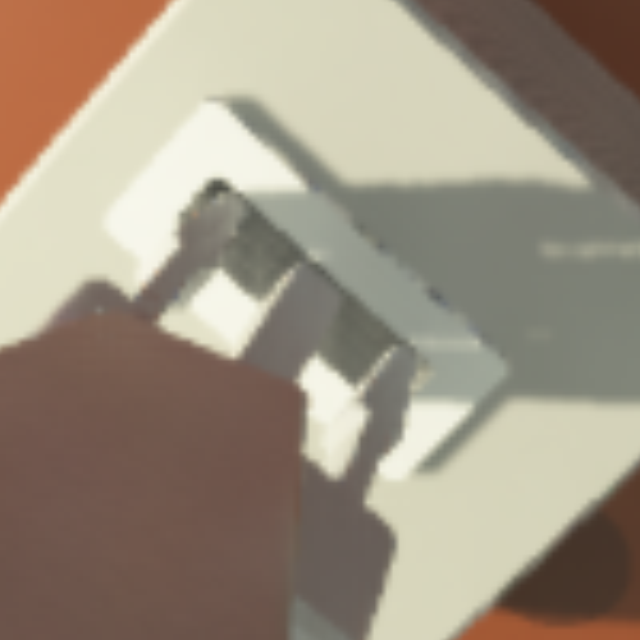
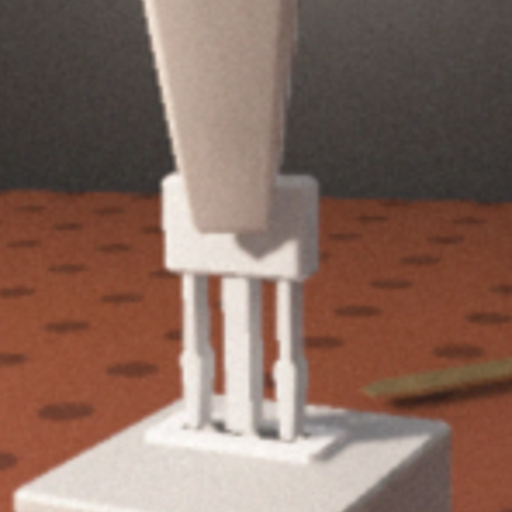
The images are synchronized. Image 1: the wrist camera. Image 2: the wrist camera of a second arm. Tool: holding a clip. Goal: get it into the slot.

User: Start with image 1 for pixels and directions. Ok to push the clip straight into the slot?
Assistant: Yes. It's lined up and straight, so push it straight in.

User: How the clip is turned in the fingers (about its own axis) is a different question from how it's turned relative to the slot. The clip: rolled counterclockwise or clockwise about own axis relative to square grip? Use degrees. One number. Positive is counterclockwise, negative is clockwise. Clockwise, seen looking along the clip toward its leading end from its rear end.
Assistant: -23

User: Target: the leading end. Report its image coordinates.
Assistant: [304, 298]

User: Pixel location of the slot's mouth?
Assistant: [302, 297]

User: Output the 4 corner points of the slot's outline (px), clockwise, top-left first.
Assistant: [216, 170], [438, 369], [389, 419], [169, 223]

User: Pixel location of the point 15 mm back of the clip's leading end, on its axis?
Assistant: [262, 366]

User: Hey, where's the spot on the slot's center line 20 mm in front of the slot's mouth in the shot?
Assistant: [243, 393]

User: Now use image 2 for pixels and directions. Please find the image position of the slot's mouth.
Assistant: [245, 430]

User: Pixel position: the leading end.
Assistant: [245, 429]

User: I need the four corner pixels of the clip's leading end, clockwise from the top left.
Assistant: [187, 427], [201, 419], [305, 432], [292, 441]

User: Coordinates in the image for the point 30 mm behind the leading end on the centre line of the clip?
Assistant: [241, 264]

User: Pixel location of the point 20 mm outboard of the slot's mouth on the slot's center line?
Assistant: [241, 321]

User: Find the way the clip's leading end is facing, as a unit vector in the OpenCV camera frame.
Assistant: [0.04, 0.97, 0.23]

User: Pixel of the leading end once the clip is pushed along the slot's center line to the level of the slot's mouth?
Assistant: [245, 430]

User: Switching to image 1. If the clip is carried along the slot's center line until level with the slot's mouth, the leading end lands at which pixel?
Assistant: [304, 297]

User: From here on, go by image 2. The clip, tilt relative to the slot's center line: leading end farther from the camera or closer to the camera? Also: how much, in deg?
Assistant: 0°
